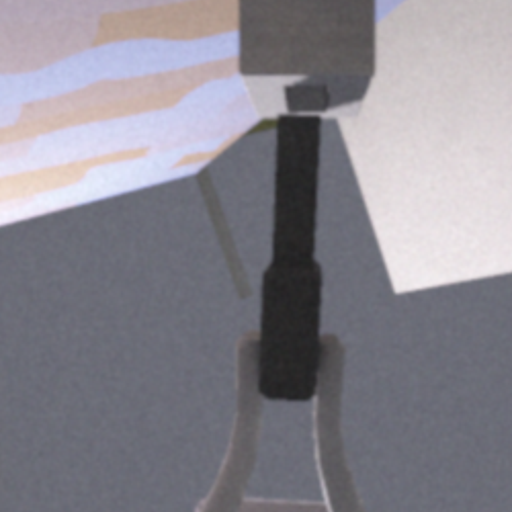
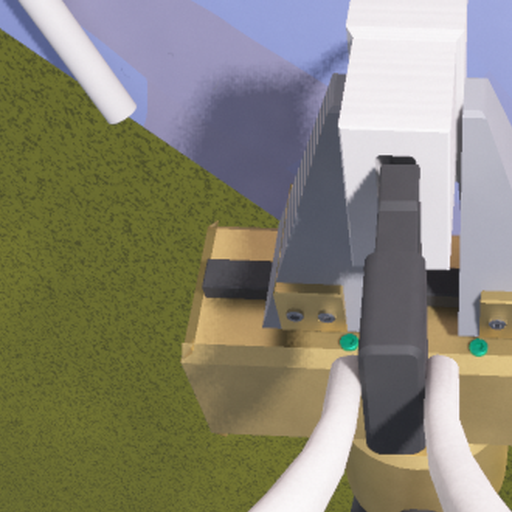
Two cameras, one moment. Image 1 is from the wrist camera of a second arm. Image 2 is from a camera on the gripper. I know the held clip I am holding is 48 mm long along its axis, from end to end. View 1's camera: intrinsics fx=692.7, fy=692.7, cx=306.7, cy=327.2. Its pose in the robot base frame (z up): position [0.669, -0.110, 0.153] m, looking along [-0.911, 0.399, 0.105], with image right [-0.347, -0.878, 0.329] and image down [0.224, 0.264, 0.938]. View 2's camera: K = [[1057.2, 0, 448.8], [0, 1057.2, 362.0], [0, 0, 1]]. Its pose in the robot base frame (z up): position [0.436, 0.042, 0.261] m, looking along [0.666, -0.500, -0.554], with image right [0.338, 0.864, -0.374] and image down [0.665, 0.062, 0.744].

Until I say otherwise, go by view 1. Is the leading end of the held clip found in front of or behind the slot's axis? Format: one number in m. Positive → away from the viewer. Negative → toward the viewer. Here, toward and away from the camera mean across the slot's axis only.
0.0019
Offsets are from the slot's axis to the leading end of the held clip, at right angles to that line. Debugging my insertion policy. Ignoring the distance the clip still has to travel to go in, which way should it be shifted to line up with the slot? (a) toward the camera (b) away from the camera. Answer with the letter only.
a
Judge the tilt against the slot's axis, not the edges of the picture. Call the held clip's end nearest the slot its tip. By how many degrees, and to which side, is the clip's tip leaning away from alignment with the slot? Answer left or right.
2.7 degrees, right
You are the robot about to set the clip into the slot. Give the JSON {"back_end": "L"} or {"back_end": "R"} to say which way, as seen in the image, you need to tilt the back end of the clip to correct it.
{"back_end": "R"}
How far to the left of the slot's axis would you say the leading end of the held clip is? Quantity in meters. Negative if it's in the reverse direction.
0.0012
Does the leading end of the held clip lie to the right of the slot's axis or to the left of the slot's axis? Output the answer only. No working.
left
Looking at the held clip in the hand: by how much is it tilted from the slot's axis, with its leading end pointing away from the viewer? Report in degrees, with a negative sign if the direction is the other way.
-2.9
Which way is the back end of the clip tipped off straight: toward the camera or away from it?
The back end is tipped away from the camera.
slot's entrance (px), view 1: [307, 99]
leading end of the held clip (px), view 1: [300, 121]
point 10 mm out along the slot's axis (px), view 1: [307, 158]
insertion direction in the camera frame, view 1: [0.00, -0.99, -0.13]
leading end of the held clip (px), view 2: [402, 209]
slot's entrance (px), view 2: [397, 204]
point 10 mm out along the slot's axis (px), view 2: [393, 241]
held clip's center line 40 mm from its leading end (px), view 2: [395, 369]
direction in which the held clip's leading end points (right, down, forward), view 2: [0.00, -0.76, 0.65]
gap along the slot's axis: 0.0034 m
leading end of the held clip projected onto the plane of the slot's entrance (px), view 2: [403, 197]
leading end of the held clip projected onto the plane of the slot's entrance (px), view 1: [300, 102]
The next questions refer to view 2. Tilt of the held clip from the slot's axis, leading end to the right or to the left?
left
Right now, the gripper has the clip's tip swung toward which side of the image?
Left
